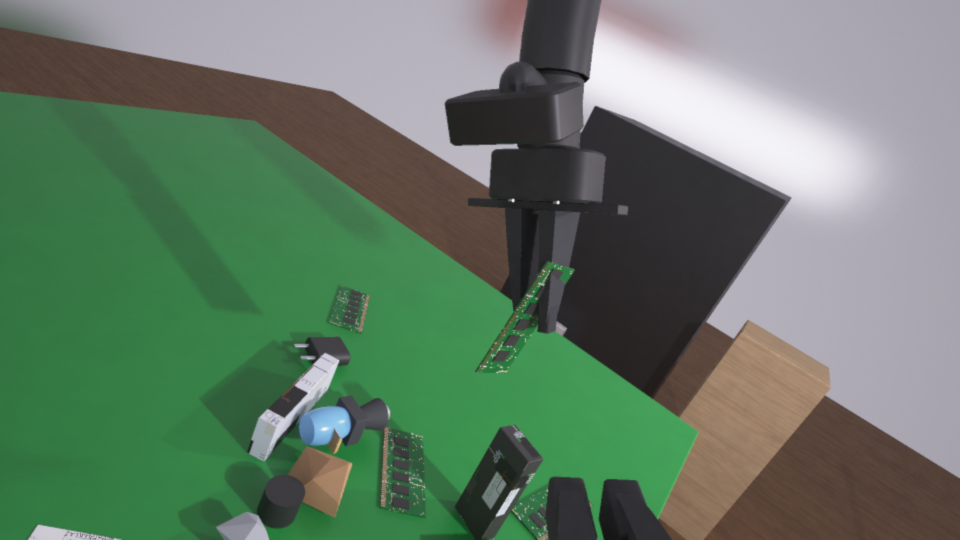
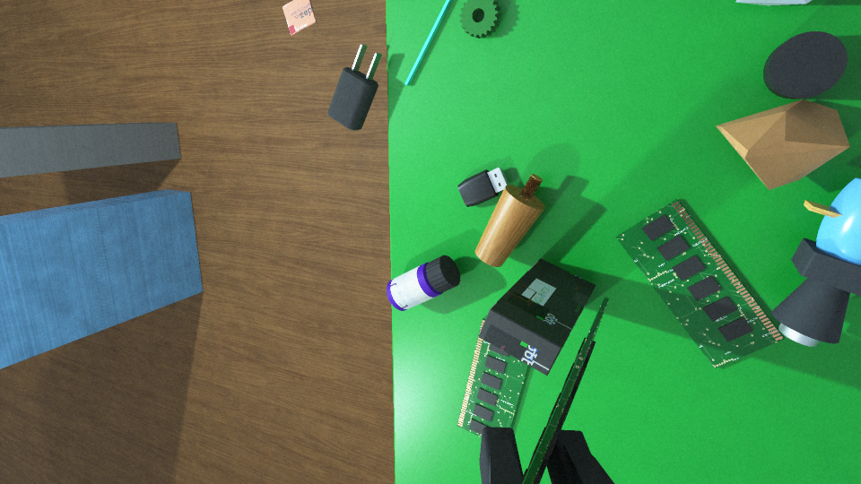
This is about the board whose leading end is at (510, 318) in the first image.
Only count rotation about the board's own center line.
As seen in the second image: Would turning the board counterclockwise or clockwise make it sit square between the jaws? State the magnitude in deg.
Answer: Counterclockwise, 27.7°
